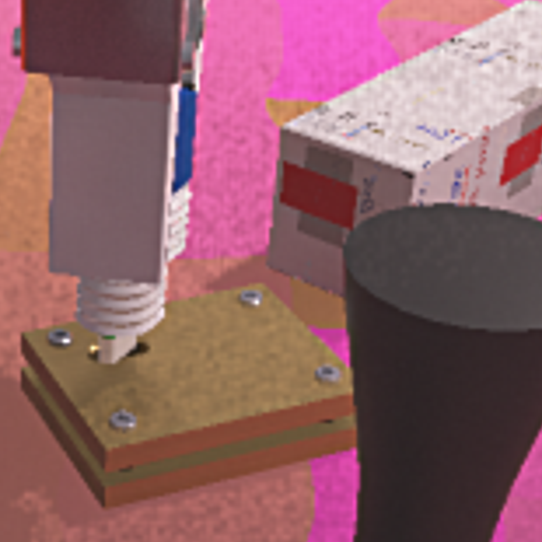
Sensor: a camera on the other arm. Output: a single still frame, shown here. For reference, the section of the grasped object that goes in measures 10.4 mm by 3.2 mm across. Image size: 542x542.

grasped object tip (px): x=117, y=352
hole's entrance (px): x=118, y=350
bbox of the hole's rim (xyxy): [88, 340, 148, 361]
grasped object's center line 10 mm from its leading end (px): x=120, y=304
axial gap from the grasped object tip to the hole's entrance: 1.1 mm
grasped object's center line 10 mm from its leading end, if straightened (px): x=119, y=305
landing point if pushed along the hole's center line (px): x=117, y=357
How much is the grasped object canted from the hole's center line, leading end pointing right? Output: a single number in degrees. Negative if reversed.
-1
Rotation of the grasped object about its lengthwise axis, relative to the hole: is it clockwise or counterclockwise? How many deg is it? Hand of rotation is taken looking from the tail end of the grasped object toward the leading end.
counterclockwise, 36°
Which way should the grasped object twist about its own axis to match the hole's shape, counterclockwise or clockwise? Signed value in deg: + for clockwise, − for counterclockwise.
36
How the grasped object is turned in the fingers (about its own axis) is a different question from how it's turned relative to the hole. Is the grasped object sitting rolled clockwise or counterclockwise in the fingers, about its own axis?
clockwise
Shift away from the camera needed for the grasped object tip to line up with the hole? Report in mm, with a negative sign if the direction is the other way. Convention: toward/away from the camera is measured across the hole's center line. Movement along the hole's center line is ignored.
2.2
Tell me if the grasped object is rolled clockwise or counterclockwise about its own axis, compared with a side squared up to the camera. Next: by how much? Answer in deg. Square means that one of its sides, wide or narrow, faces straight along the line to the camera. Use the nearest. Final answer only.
clockwise, 28°
